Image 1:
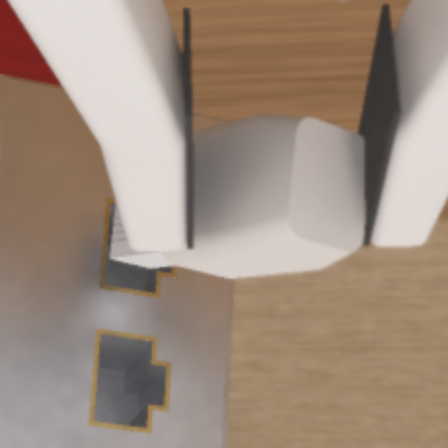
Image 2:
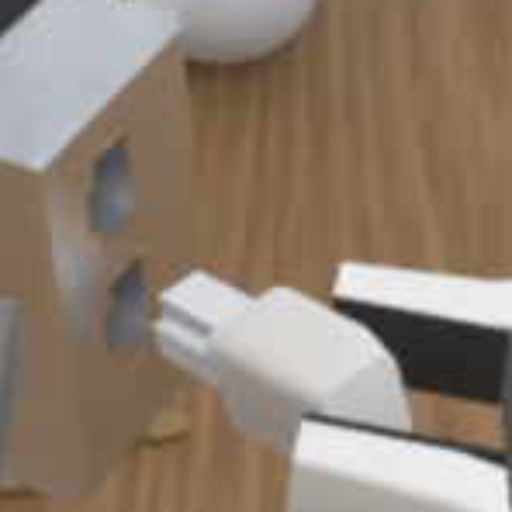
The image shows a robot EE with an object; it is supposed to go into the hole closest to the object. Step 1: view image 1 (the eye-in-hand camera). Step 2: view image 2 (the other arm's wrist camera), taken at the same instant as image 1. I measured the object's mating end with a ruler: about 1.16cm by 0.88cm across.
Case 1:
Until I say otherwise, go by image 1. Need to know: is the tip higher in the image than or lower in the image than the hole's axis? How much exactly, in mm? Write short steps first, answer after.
Tip at (133, 220), hole at (132, 247)
Gap along the axis ≈ 7.9 mm
Pushed straight in, it lands at (119, 242)
Its miss has a component of 3.9 px up in the image
Scale that way ≈ 6.77 px/mm
Offset = 3.9 / 6.77 = 0.6 mm
So: higher, 0.6 mm
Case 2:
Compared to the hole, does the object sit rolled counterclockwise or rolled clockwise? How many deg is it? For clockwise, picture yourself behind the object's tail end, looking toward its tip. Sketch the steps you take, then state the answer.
Across its tip, its midline runs from (129, 263) to (138, 177)
Matched to the hole, that would run from (127, 263) to (140, 178)
So it's rolled about 3° counterclockwise
So: counterclockwise, 3°
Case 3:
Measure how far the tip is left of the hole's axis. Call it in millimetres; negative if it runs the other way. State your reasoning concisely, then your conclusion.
Tip at (133, 220), hole at (132, 247)
Gap along the axis ≈ 7.9 mm
Pushed straight in, it lands at (119, 242)
Its miss has a component of 13.3 px left
Scale that way ≈ 7.09 px/mm
Offset = 13.3 / 7.09 = 1.9 mm
So: 1.9
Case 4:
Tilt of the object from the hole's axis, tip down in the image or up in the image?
up
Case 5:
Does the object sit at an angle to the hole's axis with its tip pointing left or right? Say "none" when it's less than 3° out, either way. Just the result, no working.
left
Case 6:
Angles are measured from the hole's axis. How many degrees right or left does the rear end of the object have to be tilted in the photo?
22° left.
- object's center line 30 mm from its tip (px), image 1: (288, 193)
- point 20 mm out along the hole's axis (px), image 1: (173, 189)
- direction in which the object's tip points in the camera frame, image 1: [-0.62, -0.02, 0.78]
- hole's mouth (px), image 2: (129, 308)
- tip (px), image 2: (189, 318)
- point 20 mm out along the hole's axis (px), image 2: (264, 350)
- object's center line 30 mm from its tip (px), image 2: (332, 397)
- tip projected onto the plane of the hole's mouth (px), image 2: (137, 303)
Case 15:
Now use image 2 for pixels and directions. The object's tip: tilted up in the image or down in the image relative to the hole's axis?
up
